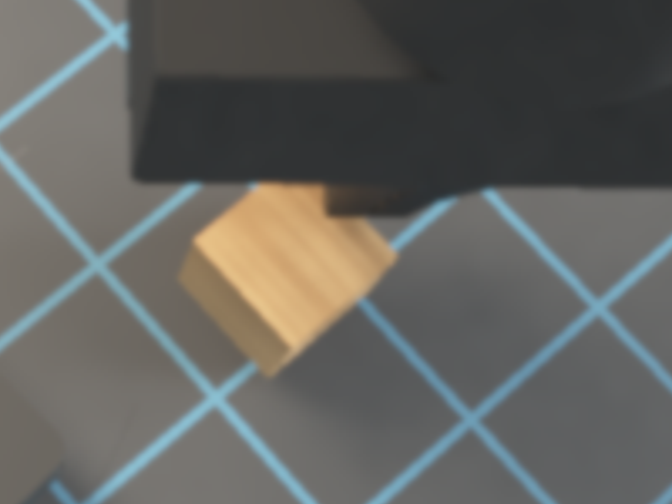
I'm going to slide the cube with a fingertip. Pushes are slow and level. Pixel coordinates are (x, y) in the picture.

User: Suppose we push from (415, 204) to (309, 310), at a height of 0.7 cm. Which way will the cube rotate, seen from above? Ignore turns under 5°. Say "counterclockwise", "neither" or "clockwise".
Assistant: clockwise
